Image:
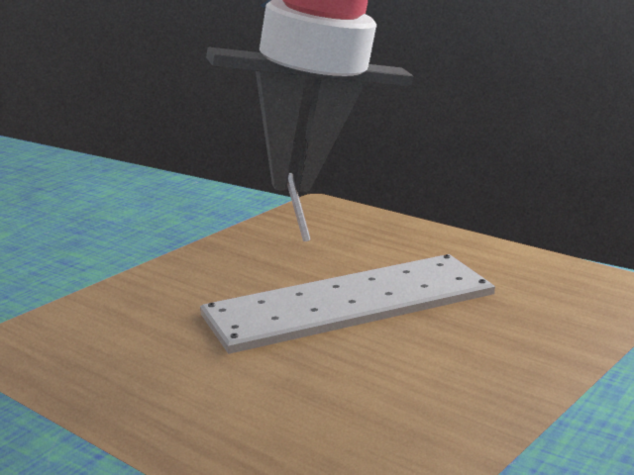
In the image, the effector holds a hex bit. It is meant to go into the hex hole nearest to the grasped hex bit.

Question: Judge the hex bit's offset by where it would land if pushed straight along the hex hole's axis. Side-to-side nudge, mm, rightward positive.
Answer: 2 mm

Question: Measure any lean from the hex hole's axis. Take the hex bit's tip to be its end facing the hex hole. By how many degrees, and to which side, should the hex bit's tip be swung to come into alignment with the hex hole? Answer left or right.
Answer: 13 degrees, left
